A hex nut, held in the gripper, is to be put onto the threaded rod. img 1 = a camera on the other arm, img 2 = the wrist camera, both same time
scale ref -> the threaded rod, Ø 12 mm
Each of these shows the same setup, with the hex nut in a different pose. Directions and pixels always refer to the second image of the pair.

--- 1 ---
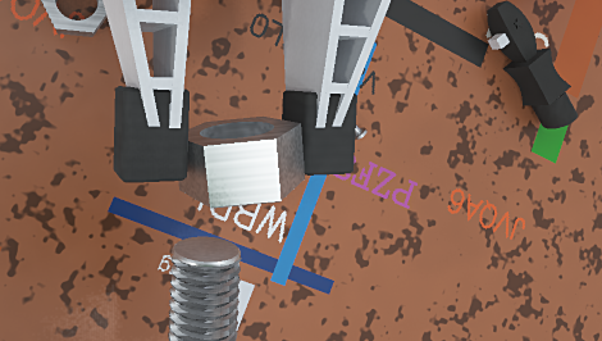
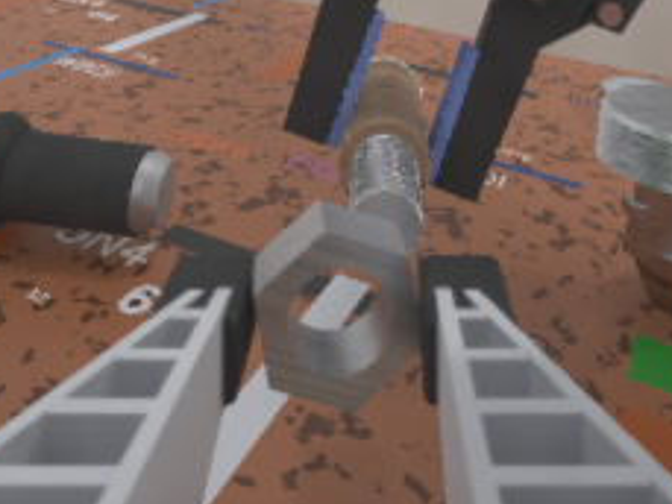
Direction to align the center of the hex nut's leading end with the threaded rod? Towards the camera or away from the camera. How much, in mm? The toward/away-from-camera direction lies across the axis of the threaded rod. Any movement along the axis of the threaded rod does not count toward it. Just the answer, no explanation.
Towards, 3.1 mm

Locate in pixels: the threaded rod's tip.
(384, 228)

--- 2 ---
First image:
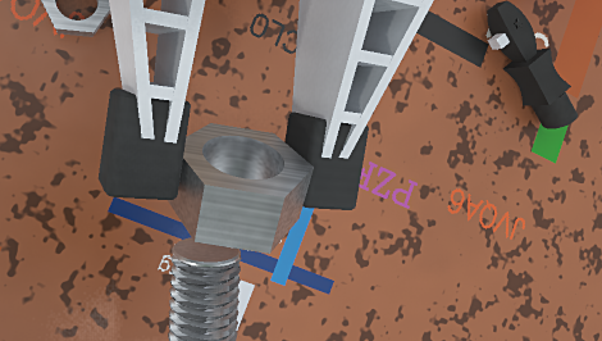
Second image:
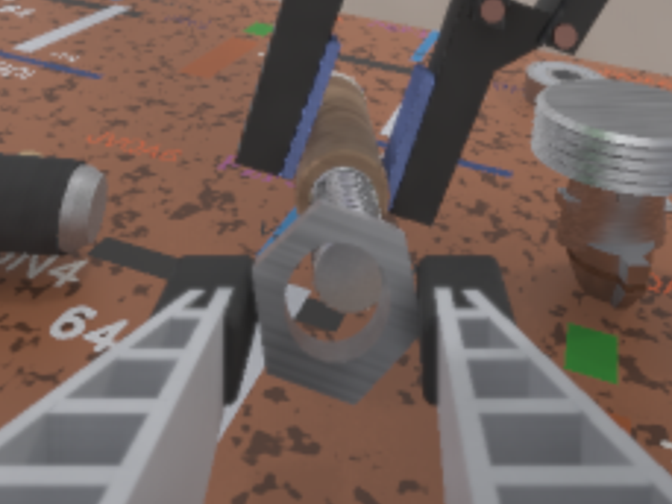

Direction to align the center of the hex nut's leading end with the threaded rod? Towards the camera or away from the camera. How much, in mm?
Away, 2.9 mm

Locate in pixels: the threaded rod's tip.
(353, 274)

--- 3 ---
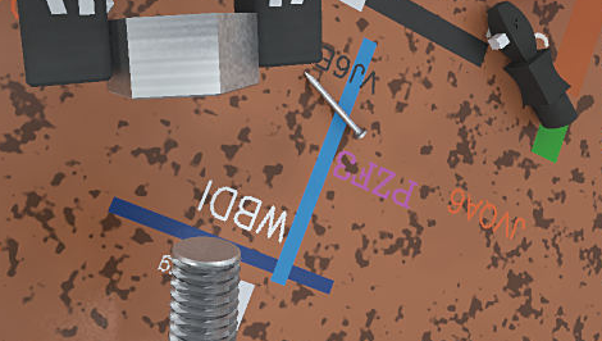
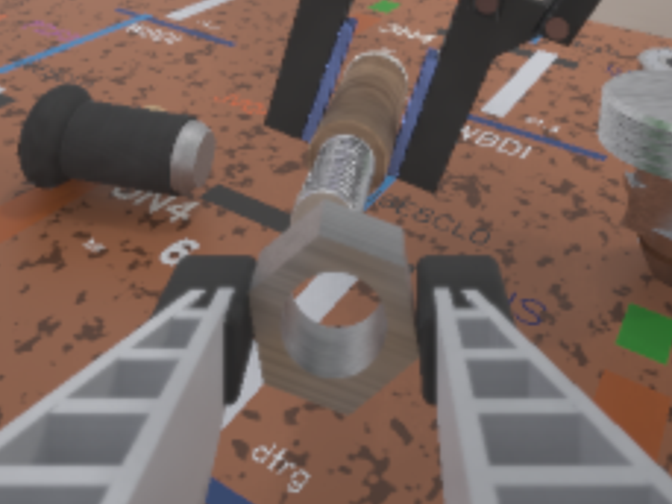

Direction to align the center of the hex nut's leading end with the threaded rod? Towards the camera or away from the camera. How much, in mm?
Away, 8.6 mm

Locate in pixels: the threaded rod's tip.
(323, 223)

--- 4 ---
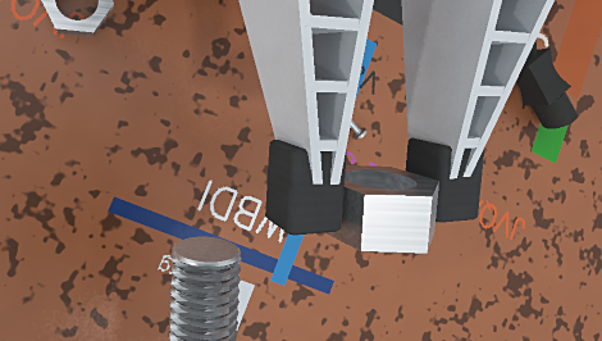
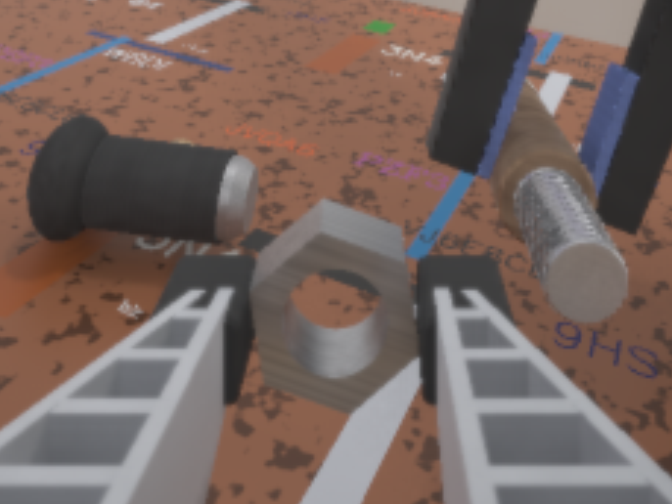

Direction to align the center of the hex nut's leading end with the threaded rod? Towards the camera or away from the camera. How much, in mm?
Away, 6.9 mm

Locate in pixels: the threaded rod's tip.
(586, 282)

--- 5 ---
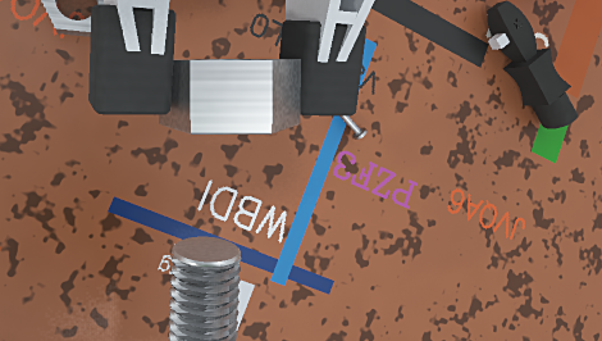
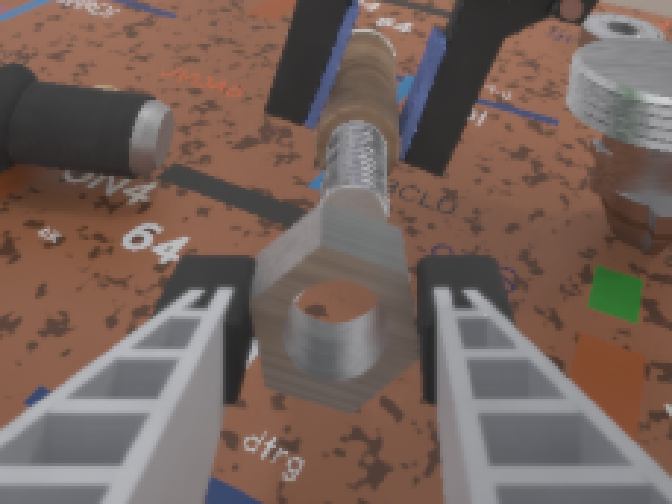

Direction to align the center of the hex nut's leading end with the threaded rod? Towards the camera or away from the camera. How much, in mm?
Away, 3.9 mm

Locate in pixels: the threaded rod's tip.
(352, 218)
